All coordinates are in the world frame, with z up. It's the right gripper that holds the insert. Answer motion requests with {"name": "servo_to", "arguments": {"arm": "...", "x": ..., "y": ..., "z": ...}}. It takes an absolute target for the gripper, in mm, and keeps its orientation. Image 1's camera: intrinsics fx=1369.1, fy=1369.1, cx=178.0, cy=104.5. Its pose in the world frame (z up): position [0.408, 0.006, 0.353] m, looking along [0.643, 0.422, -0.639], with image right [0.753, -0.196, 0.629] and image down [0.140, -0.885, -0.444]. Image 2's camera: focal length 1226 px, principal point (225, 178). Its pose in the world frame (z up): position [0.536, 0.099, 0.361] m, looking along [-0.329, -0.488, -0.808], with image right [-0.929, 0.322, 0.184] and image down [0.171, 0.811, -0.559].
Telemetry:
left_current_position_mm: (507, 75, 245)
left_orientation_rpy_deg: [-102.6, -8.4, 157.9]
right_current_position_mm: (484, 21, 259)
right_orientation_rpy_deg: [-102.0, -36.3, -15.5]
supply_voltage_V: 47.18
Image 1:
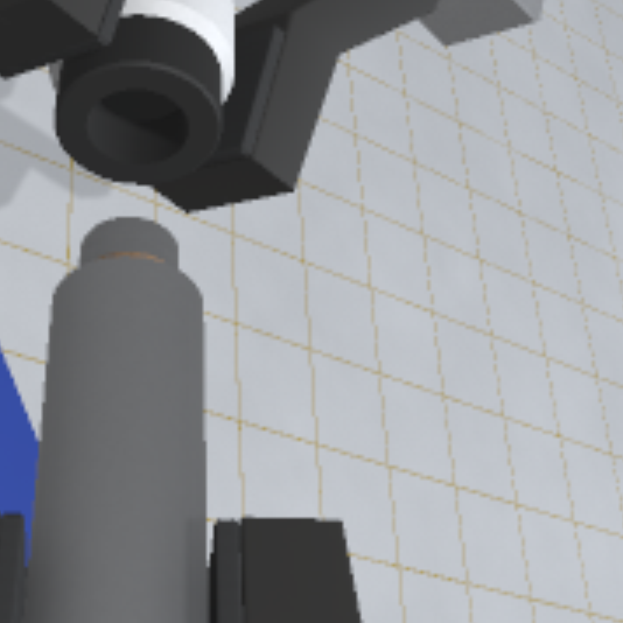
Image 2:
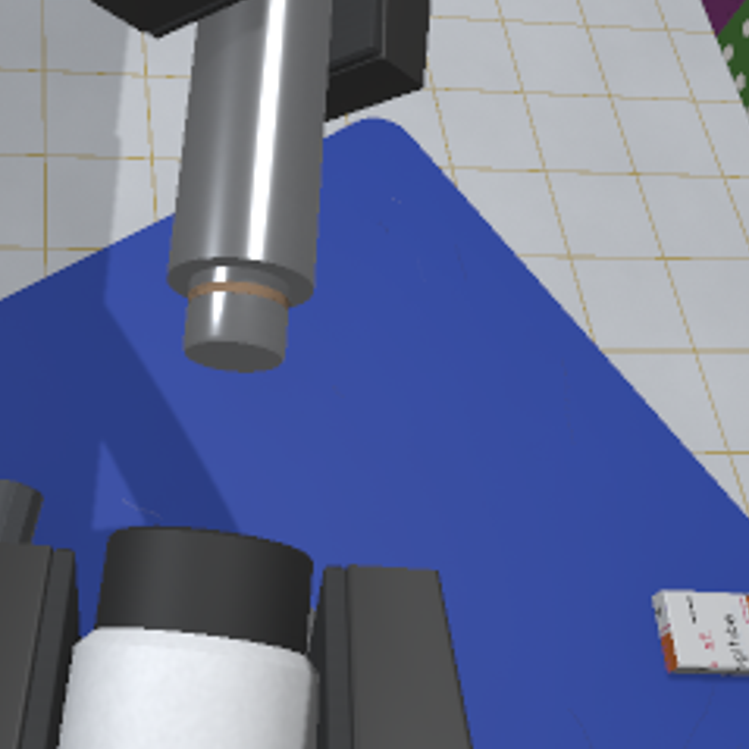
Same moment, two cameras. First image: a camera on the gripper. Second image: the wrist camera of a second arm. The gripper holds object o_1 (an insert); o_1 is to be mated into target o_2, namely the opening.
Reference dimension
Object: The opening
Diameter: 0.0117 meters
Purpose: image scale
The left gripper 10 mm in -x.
{"name": "servo_to", "arguments": {"arm": "left", "x": 497, "y": 75, "z": 245}}
